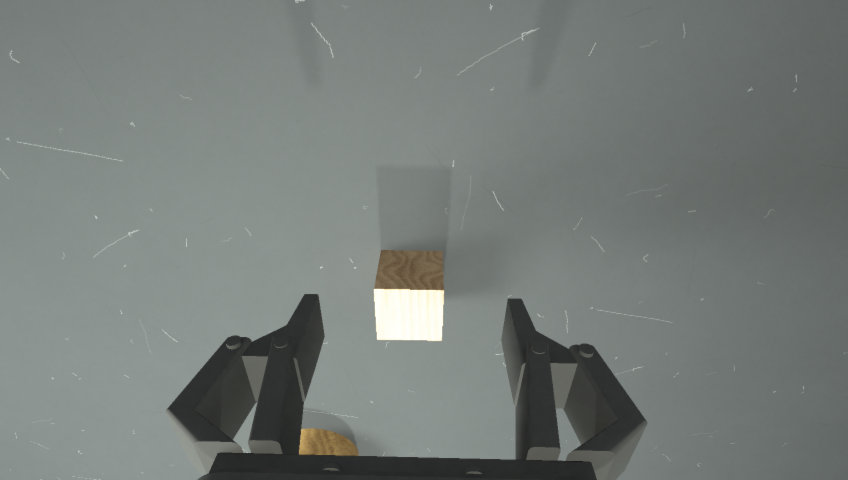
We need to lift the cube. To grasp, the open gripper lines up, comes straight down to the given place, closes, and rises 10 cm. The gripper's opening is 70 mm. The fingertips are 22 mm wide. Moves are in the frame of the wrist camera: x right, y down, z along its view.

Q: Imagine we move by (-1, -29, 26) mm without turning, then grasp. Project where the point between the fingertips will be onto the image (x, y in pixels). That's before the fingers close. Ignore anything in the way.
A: (411, 241)

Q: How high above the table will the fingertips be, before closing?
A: 17 mm

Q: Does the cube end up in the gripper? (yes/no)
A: no

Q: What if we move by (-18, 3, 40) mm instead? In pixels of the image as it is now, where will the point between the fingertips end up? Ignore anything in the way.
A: (376, 308)

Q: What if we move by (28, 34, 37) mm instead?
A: (473, 376)

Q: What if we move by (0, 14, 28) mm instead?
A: (414, 338)

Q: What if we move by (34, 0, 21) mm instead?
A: (492, 309)
